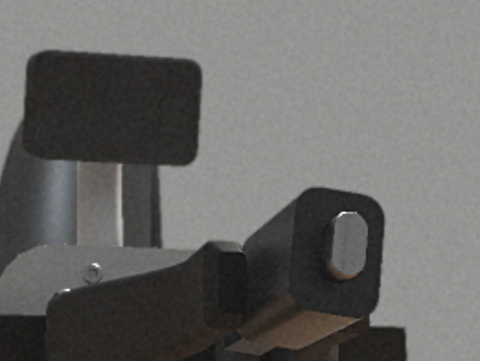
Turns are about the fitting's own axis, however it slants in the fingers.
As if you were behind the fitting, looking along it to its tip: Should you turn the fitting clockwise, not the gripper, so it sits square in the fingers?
yes
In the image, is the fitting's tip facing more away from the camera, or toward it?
toward
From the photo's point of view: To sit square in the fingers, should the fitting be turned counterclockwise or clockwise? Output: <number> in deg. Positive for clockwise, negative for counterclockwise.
-7
